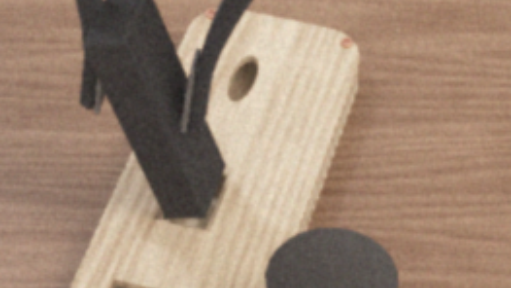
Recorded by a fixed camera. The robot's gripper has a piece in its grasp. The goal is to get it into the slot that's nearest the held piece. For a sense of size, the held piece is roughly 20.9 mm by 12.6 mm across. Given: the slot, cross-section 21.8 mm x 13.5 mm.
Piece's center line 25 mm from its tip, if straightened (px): (194, 134)
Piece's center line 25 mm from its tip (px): (168, 131)
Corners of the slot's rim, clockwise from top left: (184, 161), (228, 171), (205, 226), (160, 216)
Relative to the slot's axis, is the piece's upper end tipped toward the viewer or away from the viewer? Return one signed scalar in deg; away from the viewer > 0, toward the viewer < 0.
6
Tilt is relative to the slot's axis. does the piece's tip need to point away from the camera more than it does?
yes
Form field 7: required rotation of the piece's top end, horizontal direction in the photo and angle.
Right, 17°
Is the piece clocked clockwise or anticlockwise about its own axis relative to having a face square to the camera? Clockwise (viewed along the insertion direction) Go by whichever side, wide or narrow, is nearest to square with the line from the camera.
Clockwise
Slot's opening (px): (194, 193)
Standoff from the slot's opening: 1.8 mm
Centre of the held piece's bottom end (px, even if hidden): (197, 194)
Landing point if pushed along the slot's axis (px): (197, 198)
